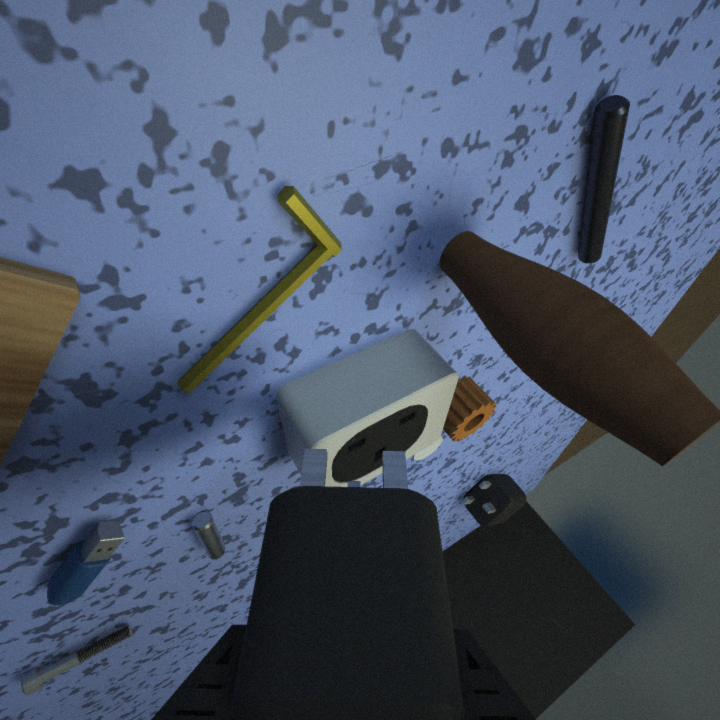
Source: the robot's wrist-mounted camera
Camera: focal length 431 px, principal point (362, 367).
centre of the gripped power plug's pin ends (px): (354, 473)
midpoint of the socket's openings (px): (381, 445)
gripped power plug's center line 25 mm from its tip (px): (352, 555)
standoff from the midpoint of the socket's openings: 14.8 mm
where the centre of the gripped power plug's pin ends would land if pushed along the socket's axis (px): (330, 436)
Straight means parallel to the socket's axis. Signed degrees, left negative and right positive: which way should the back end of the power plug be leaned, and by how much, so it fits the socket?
+27°
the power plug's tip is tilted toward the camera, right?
no
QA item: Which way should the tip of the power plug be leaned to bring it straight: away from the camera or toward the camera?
The tip should be leaned 21° toward the camera.
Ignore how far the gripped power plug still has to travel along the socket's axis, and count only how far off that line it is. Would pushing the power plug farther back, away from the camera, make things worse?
No
